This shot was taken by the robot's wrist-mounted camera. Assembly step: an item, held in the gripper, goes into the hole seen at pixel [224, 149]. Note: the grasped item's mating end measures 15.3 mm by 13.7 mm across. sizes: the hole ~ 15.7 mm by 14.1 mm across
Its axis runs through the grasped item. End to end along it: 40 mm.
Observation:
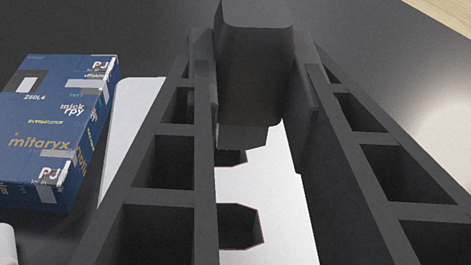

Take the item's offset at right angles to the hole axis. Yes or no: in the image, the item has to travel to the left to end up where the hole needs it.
Yes
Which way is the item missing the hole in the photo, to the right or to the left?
It's missing it to the right.
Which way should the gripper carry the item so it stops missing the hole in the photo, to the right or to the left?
It should carry it to the left.
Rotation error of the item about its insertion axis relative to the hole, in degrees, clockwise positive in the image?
+3
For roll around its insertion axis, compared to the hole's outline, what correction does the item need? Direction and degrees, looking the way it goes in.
Counterclockwise 3°
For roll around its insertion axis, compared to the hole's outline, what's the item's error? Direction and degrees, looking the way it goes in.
Clockwise 3°
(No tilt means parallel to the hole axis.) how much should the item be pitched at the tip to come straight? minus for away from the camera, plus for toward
-2°
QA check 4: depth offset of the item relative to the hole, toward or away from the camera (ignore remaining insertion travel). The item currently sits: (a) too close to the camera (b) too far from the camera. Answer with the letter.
a
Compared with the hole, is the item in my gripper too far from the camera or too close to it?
It's too close to the camera.
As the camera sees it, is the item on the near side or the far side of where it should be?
the near side
